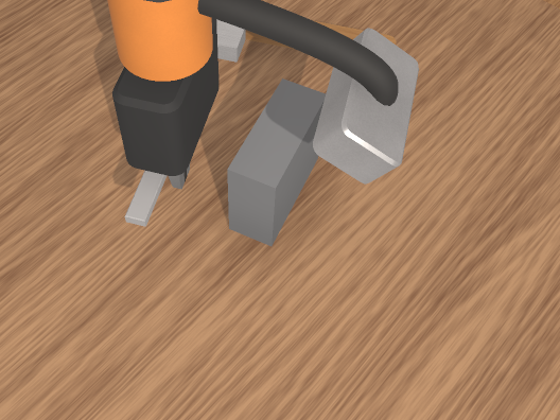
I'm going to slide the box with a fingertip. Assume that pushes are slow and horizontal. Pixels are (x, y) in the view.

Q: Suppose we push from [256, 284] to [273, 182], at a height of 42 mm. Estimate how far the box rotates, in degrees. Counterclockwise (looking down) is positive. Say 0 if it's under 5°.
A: 0
